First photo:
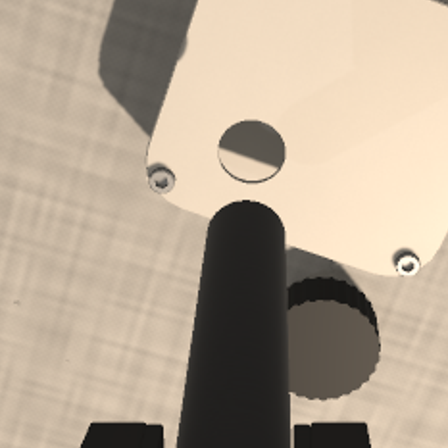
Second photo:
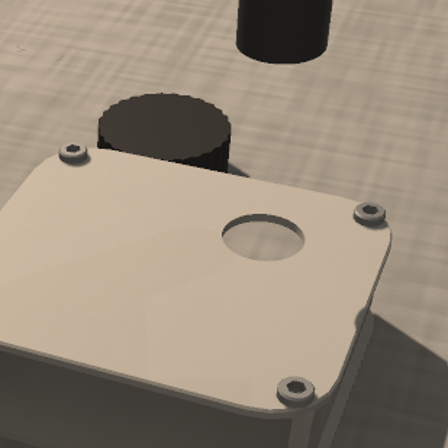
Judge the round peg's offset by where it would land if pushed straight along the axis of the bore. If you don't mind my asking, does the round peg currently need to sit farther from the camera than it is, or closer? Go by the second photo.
closer

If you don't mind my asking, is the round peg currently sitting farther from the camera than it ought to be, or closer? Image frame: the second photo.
farther

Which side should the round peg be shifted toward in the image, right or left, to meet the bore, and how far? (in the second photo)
Right, 1 mm
